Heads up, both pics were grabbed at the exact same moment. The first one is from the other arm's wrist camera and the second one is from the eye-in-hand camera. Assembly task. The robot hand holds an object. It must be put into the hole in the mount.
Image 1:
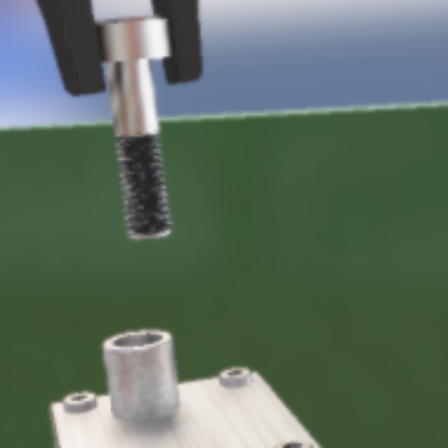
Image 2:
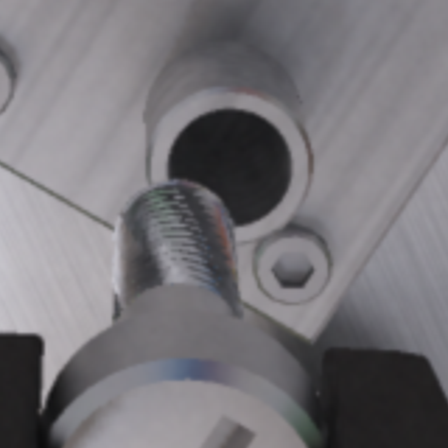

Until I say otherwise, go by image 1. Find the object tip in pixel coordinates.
(150, 234)

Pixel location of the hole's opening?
(137, 340)

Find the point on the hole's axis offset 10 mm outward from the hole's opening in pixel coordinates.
(130, 286)

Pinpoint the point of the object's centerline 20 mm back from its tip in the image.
(135, 121)

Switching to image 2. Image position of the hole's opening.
(229, 168)

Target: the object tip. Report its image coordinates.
(174, 233)

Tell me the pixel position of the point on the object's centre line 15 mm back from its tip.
(177, 325)

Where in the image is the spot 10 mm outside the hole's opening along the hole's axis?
(235, 213)

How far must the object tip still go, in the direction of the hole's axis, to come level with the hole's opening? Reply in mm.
18.5 mm

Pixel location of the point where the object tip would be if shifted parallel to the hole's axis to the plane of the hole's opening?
(170, 148)

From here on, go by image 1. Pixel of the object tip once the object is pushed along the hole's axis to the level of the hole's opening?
(161, 335)

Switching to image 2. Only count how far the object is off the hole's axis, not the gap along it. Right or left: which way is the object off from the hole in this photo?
It's off to the left.

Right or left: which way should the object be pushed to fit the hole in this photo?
It should be pushed to the right.

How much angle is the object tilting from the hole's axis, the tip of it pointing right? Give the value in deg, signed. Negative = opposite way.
0

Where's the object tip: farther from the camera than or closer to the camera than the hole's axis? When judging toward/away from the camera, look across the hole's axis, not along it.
Closer

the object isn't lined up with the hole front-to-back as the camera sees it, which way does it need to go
back, away from the camera

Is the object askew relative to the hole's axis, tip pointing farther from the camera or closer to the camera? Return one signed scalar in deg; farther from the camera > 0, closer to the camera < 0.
-1
